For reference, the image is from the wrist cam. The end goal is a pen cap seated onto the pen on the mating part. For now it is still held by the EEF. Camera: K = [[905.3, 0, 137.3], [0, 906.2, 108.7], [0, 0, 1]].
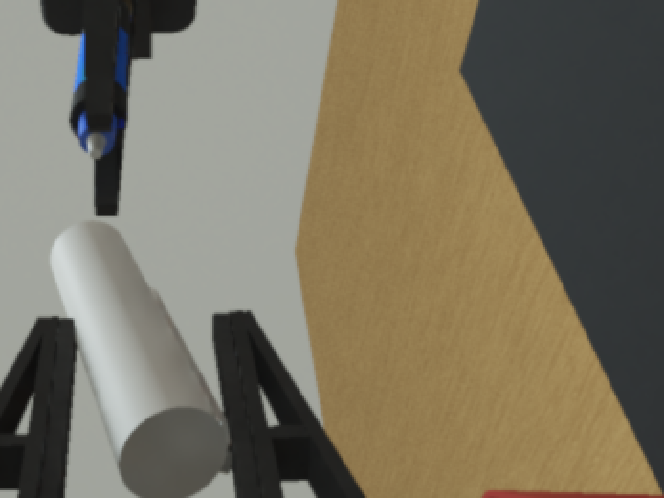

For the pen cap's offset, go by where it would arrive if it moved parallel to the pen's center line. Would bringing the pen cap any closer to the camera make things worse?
No

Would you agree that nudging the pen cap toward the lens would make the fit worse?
No

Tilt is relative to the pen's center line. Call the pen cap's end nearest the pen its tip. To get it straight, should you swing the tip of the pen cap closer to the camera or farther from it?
closer

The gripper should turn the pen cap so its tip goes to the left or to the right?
So the tip goes to the right.

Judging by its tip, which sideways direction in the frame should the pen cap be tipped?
Right
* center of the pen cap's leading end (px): [88, 255]
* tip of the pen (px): [95, 154]
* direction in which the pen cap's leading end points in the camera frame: [-0.24, -0.29, 0.93]
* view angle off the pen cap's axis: 28°
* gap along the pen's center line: 28 mm
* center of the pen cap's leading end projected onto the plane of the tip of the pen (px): [96, 165]
